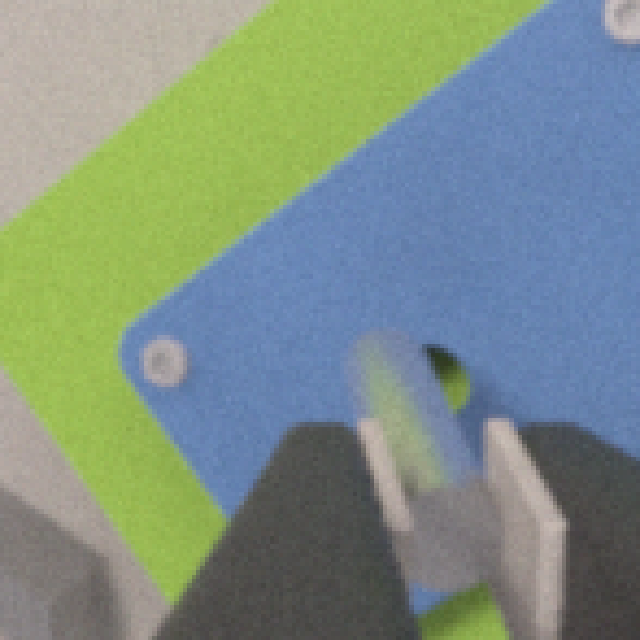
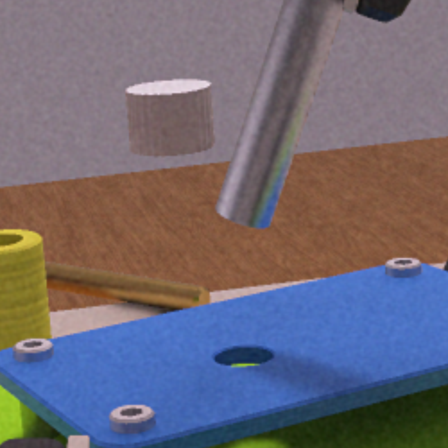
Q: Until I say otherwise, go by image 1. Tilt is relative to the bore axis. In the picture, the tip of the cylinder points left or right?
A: left
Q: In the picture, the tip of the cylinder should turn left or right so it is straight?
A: right
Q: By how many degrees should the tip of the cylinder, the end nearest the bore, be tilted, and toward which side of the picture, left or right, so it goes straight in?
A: 22° to the right
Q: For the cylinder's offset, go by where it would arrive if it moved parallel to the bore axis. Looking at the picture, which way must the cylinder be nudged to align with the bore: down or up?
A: Down
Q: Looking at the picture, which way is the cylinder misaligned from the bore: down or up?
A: Up
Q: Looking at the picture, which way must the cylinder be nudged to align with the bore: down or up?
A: Down
